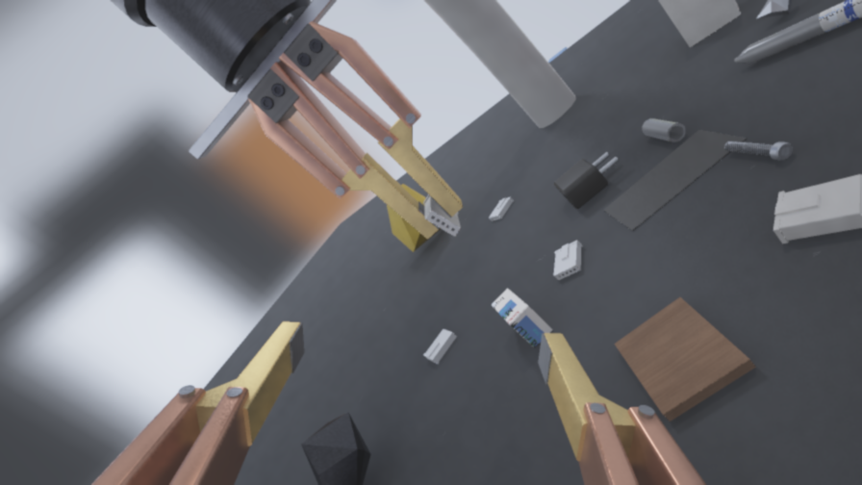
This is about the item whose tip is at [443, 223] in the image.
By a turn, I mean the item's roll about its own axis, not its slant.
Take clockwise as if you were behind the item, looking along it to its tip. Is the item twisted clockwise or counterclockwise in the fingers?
clockwise
